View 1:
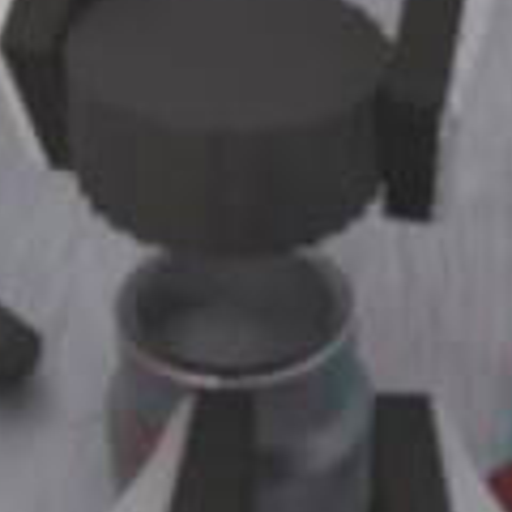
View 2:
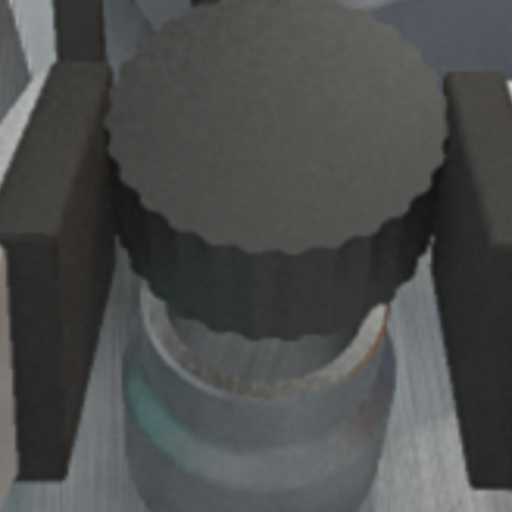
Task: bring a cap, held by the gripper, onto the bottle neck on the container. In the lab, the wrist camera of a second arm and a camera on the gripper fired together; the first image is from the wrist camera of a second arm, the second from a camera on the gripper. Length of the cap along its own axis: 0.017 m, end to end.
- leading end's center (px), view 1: (230, 166)
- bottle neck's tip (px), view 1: (235, 300)
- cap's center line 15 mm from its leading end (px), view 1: (230, 57)
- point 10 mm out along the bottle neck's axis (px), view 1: (232, 239)
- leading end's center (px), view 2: (275, 202)
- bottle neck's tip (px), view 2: (266, 289)
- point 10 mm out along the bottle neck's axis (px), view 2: (270, 245)
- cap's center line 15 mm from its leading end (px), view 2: (277, 120)
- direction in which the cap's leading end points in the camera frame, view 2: [-0.03, 0.70, 0.71]
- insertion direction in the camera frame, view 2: [-0.07, 0.70, 0.71]
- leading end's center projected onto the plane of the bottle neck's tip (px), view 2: (267, 297)
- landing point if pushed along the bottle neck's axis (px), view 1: (236, 294)
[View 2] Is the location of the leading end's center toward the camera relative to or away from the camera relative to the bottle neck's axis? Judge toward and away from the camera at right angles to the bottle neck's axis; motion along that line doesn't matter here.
toward
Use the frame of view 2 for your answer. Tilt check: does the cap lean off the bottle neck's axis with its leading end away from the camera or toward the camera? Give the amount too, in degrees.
0 degrees
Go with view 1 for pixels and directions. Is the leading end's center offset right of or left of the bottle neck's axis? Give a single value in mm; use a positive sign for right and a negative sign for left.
0.2
